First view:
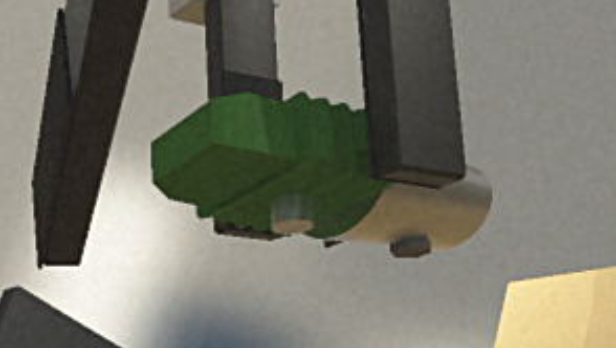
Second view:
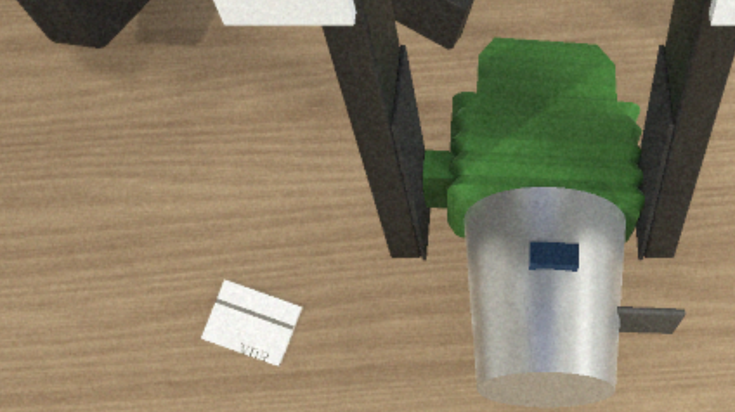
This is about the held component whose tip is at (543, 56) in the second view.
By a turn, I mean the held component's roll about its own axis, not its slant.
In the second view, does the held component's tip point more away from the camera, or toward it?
Away
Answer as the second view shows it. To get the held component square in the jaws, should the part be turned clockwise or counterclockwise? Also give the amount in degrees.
Counterclockwise, 6°
